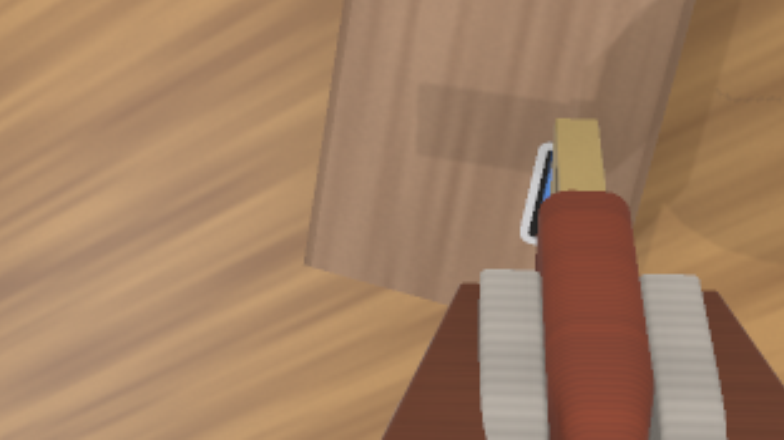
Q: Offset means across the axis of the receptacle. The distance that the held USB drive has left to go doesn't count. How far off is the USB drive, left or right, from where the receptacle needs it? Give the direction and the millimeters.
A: 0.9 mm right
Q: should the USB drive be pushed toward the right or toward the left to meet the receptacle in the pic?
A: toward the left
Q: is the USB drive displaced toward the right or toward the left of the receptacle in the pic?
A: toward the right
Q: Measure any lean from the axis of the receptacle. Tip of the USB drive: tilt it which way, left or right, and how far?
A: 10° to the right
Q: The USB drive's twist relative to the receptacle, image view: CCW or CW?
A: CCW
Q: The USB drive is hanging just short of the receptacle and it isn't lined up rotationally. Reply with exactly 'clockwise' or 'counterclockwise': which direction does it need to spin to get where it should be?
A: clockwise
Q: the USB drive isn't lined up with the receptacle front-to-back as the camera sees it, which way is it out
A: forward, toward the camera
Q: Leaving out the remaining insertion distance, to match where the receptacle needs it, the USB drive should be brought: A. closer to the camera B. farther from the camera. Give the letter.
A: B
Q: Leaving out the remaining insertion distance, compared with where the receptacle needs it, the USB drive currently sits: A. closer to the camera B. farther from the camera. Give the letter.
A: A
